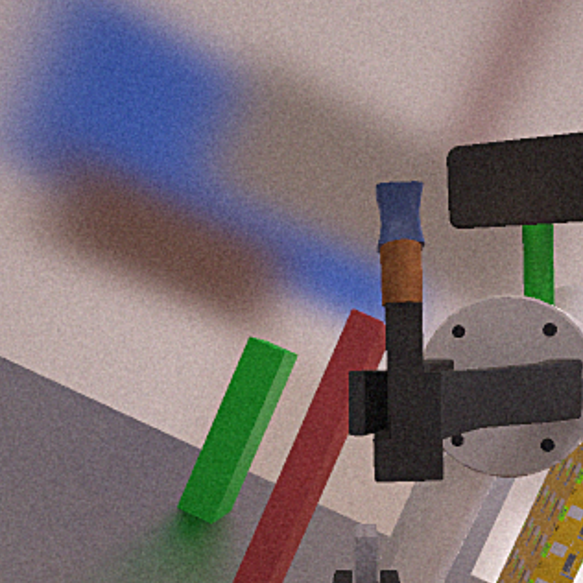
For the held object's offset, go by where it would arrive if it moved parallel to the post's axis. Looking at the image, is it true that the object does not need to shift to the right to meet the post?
Yes
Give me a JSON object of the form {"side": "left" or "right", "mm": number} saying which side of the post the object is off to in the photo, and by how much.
{"side": "right", "mm": 9.6}
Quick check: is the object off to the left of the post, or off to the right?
It's off to the right.
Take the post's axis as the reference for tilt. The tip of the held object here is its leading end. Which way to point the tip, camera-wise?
Toward the camera.
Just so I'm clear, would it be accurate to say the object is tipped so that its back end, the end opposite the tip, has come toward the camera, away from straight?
Yes
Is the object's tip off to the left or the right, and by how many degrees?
The right, 2°
